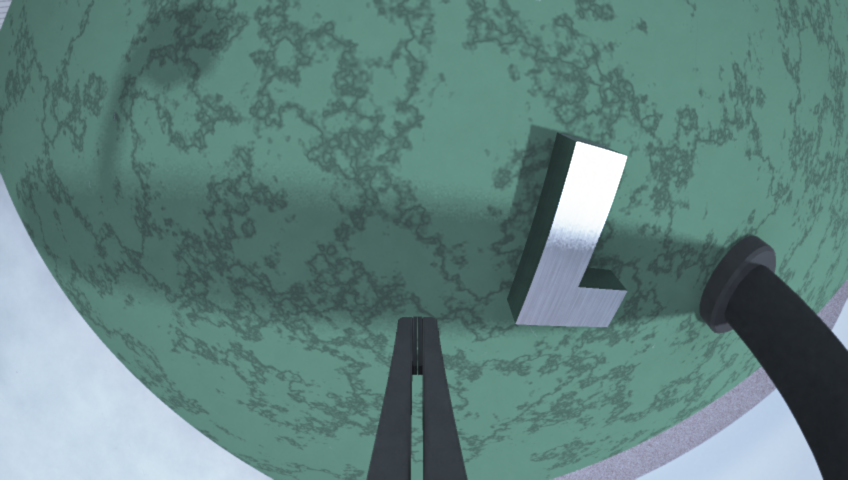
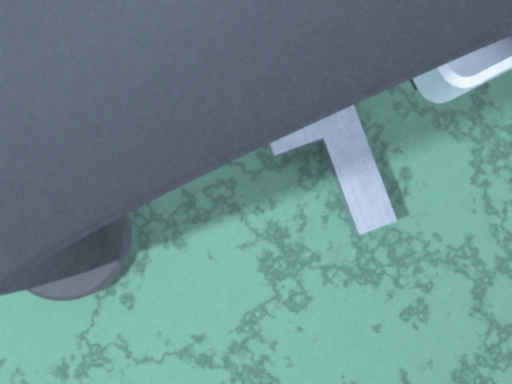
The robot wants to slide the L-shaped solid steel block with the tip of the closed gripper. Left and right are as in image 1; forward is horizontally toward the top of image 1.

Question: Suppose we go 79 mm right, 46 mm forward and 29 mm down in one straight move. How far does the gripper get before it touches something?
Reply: About 79 mm
